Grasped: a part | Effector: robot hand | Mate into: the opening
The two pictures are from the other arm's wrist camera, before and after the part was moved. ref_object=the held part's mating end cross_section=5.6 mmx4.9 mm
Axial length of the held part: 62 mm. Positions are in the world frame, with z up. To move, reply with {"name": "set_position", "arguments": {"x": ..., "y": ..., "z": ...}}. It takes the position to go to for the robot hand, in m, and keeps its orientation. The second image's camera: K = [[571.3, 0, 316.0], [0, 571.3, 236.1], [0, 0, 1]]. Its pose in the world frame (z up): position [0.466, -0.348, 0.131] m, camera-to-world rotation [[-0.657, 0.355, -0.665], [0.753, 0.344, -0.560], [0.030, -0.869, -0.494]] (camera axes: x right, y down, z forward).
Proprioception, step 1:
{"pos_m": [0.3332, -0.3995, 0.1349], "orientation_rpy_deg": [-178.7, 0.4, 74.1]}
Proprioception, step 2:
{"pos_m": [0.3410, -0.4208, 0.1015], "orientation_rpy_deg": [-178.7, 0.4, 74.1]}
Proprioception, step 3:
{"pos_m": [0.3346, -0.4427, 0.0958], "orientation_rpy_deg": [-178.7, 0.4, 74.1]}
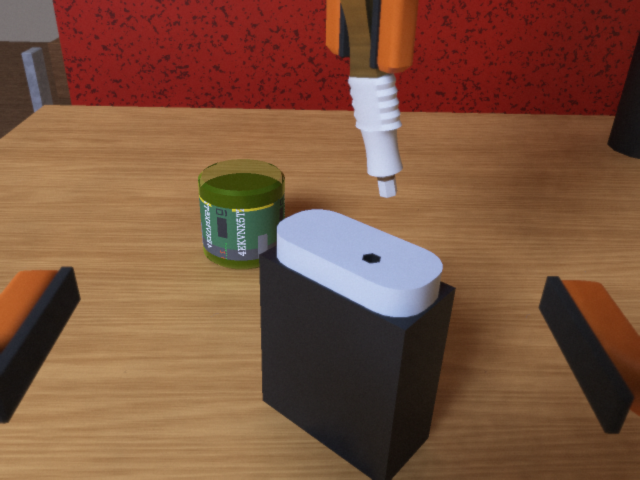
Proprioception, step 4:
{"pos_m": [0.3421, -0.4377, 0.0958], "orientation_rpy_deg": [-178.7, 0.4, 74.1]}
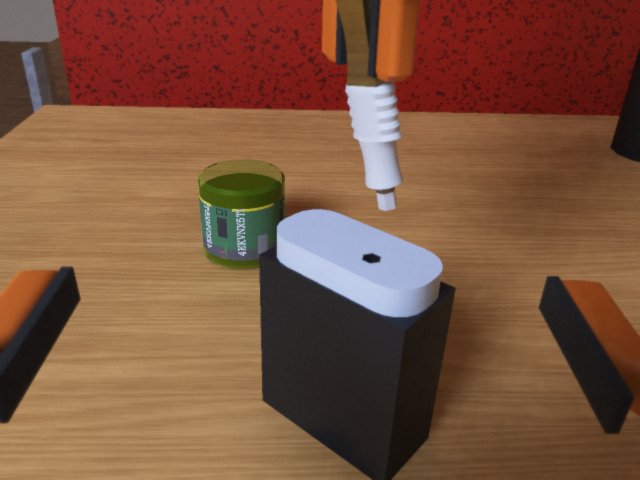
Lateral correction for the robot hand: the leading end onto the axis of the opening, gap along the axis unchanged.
{"name": "set_position", "arguments": {"x": 0.3425, "y": -0.4416, "z": 0.0958}}

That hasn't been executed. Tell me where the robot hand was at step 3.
[0.3346, -0.4427, 0.0958]
